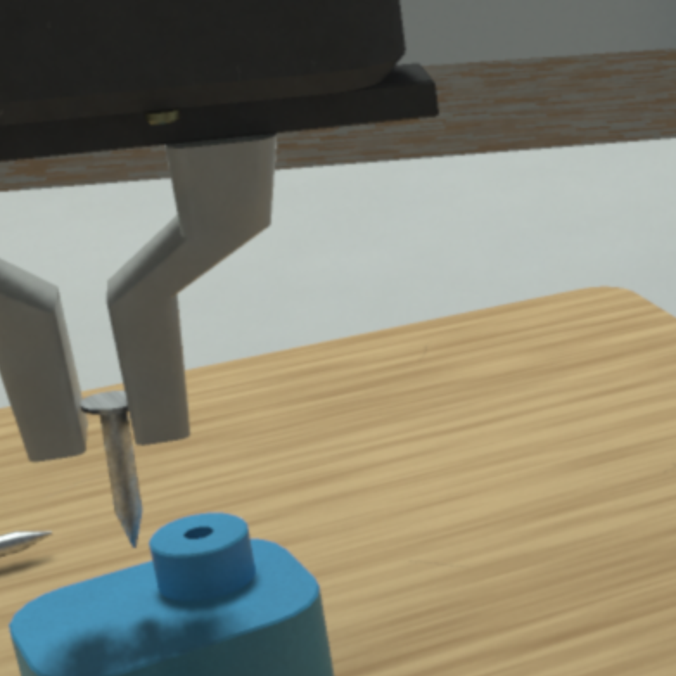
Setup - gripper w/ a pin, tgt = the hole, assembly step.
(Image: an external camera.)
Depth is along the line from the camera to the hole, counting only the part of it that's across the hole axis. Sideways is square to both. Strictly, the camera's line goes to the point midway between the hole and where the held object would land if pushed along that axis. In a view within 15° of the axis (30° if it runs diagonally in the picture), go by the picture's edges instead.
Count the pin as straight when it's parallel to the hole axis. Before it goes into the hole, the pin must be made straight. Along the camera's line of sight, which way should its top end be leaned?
Toward the camera

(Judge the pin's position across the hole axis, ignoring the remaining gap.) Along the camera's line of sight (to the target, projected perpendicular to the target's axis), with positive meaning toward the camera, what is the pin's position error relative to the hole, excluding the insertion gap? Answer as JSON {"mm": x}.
{"mm": 5}

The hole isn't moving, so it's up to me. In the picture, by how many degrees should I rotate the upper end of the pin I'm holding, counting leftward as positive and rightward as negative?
3°

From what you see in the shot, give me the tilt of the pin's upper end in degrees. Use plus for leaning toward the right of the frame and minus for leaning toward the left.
3°

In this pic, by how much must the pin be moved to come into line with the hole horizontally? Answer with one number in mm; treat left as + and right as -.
-11 mm
